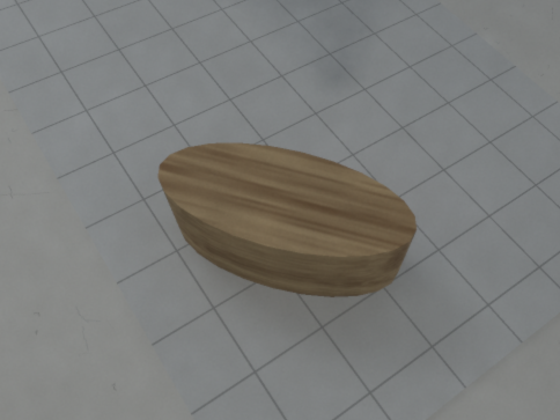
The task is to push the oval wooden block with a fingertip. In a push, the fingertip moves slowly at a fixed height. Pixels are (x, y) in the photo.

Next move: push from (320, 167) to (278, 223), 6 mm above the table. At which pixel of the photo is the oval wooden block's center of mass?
(286, 222)

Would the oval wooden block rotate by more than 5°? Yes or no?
Yes
